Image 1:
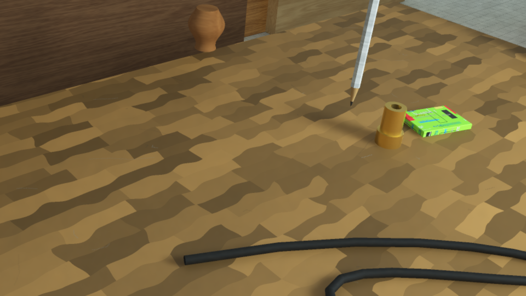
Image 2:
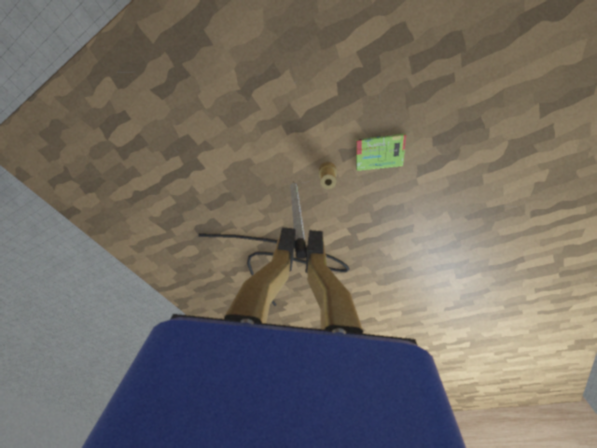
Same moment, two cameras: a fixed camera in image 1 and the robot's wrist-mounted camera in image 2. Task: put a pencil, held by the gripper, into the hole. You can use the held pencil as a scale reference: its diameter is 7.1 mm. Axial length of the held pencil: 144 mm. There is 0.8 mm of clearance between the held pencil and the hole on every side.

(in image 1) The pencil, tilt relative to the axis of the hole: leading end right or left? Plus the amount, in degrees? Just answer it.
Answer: Left, 1.2°
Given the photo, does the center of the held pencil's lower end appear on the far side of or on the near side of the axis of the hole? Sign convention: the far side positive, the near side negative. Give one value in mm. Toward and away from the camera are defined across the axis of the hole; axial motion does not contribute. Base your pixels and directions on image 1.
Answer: -19.3
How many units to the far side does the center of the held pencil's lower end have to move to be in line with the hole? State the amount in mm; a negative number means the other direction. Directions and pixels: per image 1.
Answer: 19.3
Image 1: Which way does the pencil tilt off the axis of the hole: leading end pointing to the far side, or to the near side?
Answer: Near side
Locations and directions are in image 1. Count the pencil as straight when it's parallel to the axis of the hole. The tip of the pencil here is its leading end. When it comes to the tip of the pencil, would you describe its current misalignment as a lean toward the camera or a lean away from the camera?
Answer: Toward
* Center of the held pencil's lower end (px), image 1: [350, 106]
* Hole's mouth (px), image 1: [396, 106]
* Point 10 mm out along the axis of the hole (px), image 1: [398, 95]
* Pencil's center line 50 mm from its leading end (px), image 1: [365, 40]
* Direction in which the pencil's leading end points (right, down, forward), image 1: [-0.16, 0.93, 0.34]
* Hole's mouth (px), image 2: [328, 182]
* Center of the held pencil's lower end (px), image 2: [293, 181]
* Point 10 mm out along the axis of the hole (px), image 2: [328, 186]
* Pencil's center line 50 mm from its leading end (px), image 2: [294, 197]
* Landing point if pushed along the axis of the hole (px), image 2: [293, 180]
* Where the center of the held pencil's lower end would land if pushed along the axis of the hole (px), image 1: [350, 108]
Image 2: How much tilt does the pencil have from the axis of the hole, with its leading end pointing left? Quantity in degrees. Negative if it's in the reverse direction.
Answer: 6.8
